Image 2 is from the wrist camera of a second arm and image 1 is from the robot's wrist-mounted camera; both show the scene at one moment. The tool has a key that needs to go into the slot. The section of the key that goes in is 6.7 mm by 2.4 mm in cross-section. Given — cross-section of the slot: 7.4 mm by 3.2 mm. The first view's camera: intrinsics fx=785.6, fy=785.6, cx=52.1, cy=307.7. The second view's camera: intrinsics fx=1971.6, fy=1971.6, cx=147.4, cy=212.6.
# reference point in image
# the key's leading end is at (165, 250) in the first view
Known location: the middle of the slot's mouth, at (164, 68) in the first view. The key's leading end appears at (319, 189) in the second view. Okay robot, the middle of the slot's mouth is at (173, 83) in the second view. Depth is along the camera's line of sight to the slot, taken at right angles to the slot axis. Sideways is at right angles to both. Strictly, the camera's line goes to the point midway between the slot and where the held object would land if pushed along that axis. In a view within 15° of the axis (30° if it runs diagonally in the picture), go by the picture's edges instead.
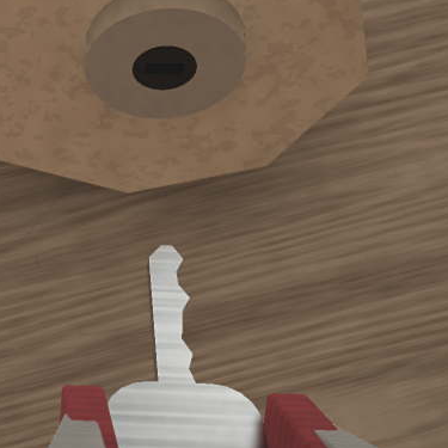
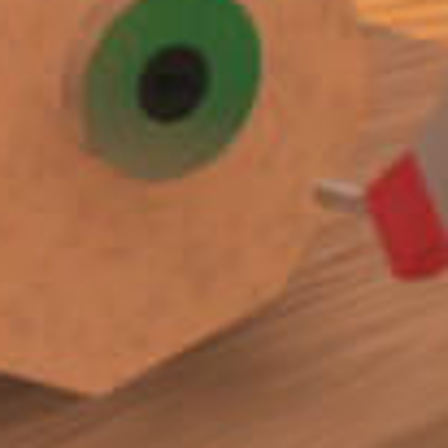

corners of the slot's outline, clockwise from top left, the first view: (146, 62), (184, 63), (182, 74), (144, 73)
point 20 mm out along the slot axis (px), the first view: (166, 152)
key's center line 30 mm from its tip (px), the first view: (178, 395)
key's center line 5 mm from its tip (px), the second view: (341, 195)
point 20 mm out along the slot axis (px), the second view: (244, 127)
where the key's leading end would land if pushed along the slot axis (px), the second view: (170, 97)
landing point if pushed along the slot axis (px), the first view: (162, 75)
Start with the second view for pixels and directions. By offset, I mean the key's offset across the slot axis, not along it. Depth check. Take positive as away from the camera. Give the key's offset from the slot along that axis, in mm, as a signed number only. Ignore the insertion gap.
+0.9
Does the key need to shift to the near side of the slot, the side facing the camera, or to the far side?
near
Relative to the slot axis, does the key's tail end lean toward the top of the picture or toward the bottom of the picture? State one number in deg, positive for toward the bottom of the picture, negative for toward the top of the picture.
-11
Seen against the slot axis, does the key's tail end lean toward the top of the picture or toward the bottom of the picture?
up
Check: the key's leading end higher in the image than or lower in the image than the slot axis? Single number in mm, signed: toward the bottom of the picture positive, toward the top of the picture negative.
1.9
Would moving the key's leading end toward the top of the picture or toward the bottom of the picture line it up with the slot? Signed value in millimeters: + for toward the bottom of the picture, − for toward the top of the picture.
-1.9
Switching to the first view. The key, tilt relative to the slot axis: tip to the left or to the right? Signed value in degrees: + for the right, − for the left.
-3
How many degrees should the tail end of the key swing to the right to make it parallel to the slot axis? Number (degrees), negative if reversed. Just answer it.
-3
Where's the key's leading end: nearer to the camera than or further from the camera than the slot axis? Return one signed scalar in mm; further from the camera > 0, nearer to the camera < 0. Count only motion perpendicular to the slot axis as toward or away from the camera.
2.1
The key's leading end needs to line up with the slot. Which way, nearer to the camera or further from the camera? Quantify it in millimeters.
nearer, 2.1 mm
